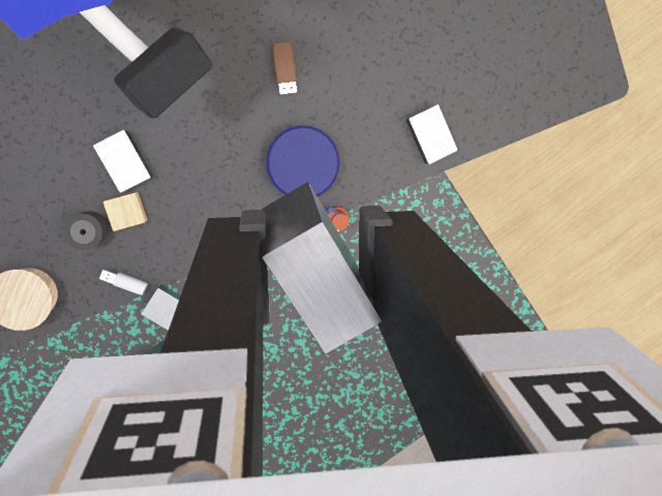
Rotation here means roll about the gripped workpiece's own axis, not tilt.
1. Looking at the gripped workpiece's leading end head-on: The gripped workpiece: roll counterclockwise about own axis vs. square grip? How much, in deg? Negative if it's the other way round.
-29

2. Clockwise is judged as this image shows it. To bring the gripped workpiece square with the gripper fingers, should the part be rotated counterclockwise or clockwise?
Clockwise

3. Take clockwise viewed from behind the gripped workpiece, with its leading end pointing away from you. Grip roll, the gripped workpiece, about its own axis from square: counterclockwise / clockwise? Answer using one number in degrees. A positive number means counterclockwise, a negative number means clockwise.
+29

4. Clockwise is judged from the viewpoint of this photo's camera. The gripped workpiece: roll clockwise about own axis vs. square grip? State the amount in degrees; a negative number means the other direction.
-29
